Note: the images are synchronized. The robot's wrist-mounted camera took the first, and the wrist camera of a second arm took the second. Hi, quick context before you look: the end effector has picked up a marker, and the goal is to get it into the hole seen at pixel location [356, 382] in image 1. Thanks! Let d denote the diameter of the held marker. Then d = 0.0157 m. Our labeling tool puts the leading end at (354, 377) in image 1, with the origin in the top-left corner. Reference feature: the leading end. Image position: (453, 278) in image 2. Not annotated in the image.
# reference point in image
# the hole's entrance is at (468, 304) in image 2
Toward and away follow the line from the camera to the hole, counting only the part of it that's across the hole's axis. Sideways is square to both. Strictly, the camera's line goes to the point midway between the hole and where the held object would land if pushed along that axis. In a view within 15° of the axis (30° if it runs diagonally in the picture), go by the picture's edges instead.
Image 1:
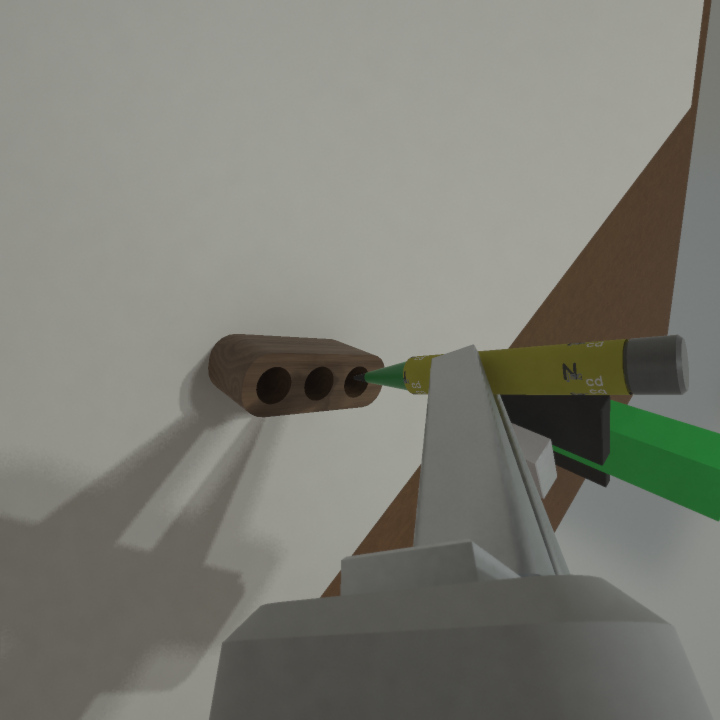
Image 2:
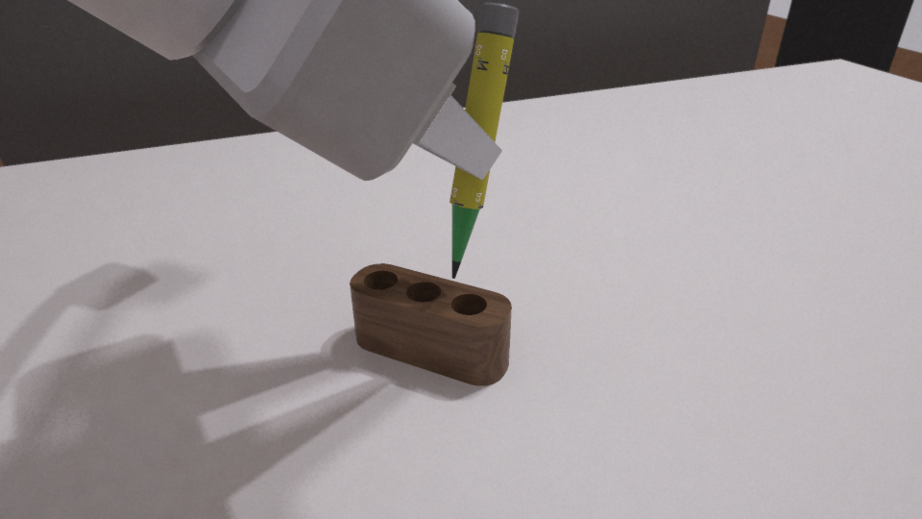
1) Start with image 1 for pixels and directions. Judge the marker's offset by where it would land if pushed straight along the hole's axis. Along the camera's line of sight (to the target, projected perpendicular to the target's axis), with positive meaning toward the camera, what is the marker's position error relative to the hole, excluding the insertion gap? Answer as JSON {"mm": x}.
{"mm": 12}
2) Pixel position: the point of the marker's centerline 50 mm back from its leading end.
(444, 374)
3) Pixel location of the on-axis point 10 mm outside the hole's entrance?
(370, 388)
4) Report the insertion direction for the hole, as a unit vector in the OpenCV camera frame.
[-0.66, -0.27, 0.70]
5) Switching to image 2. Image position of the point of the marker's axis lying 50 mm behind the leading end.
(471, 174)
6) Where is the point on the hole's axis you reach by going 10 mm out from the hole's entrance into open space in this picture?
(469, 286)
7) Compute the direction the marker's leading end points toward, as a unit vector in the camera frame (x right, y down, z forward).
[-0.17, 0.95, 0.26]
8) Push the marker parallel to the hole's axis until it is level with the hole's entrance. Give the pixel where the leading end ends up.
(453, 292)
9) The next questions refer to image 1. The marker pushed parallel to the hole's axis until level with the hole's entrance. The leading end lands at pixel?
(343, 372)
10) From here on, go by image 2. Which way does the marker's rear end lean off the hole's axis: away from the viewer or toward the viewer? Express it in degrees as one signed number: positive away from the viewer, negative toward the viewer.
17
